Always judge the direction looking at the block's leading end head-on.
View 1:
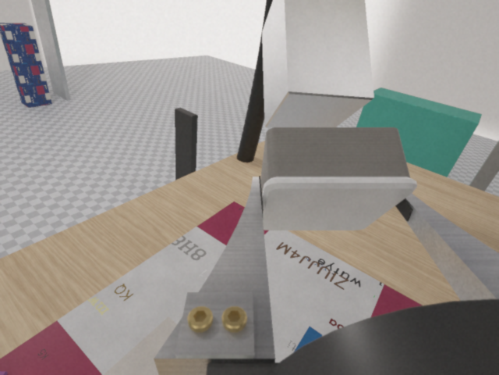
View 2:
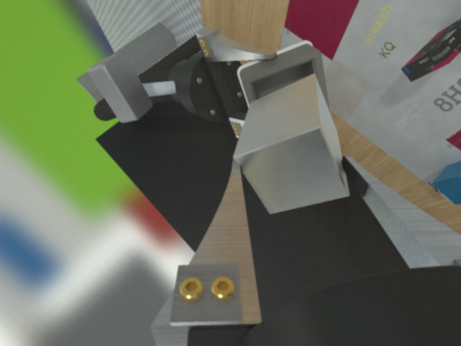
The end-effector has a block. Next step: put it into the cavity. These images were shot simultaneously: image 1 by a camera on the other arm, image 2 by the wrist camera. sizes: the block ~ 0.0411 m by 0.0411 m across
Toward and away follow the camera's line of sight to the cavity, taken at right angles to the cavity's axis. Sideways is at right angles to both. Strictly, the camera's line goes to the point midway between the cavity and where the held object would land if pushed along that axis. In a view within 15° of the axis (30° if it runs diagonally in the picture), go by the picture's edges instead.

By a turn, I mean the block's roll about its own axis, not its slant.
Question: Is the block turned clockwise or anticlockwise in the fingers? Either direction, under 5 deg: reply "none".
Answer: clockwise
